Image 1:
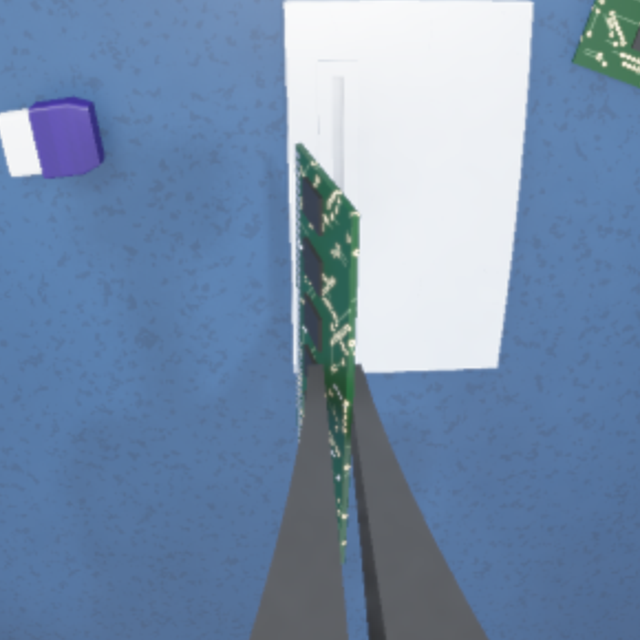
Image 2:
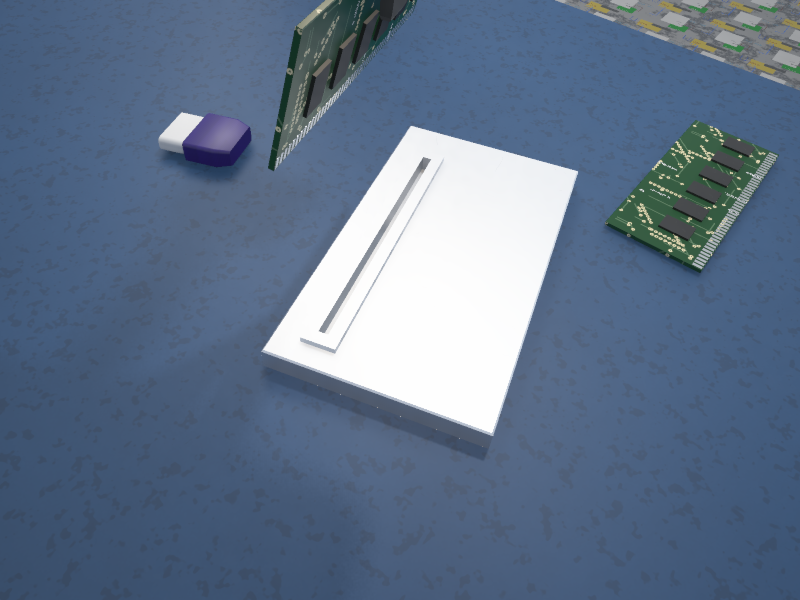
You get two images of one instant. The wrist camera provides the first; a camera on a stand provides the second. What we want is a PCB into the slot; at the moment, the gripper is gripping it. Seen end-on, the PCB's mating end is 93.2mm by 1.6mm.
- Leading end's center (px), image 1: x=299, y=323
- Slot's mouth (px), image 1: x=338, y=224
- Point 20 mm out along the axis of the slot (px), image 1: x=341, y=255
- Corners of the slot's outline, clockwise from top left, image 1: x=332, y=78, x=343, y=77, x=342, y=348, x=332, y=348
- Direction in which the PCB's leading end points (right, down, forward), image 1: [-0.24, -0.39, 0.89]
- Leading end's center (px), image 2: x=351, y=78
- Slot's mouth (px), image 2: x=382, y=233
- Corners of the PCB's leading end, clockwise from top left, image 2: x=405, y=13, x=410, y=16, x=278, y=166, x=272, y=163
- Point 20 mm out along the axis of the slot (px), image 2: x=384, y=189
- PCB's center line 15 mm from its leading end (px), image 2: x=365, y=32
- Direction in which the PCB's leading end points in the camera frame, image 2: [-0.30, 0.54, 0.79]
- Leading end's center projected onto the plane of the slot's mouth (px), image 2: x=352, y=223
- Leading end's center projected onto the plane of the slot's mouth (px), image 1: x=300, y=223
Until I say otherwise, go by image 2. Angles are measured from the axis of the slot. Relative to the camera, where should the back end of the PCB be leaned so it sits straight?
Away from the camera
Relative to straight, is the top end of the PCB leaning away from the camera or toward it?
It leans 5.9 degrees toward the camera.
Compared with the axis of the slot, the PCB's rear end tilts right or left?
Right
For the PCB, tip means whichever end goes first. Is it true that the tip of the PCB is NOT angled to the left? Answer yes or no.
no
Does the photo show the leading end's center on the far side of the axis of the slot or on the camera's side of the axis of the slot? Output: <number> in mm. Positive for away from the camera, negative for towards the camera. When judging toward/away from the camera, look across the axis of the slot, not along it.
5.0
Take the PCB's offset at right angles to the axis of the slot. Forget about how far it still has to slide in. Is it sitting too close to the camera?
No
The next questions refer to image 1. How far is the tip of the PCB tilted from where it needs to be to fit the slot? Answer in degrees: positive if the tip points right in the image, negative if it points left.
-15.4°
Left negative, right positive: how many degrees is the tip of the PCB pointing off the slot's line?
-15.4°
